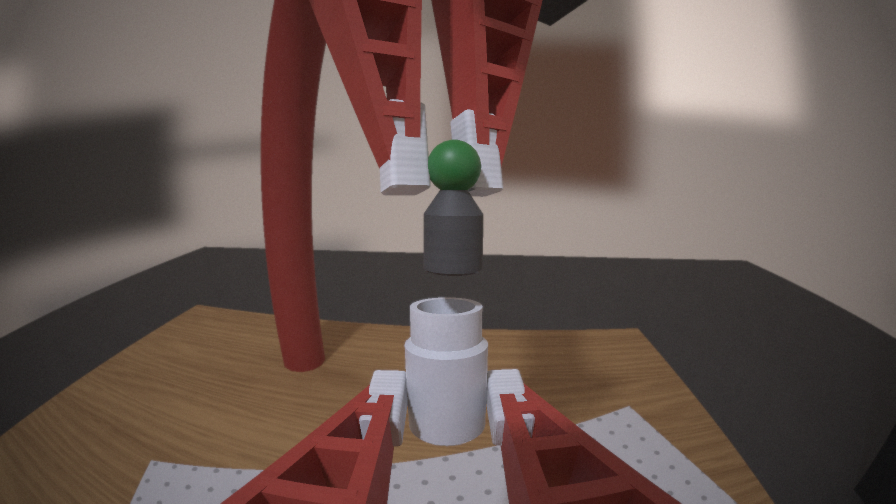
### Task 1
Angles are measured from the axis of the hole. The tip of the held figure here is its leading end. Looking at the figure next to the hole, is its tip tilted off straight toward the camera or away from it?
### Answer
Its tip is tilted off away from the camera.
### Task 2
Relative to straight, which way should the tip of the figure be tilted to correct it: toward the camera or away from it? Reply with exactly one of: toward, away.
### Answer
toward
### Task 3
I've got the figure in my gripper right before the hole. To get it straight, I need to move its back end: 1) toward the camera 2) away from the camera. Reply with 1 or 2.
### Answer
2
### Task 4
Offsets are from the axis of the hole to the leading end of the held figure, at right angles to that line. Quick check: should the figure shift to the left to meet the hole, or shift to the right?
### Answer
It should shift to the left.
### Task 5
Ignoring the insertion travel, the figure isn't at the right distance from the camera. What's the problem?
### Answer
It's too close to the camera.
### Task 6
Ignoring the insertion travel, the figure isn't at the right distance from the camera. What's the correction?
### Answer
Move it farther from the camera.
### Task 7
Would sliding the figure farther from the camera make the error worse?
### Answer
No
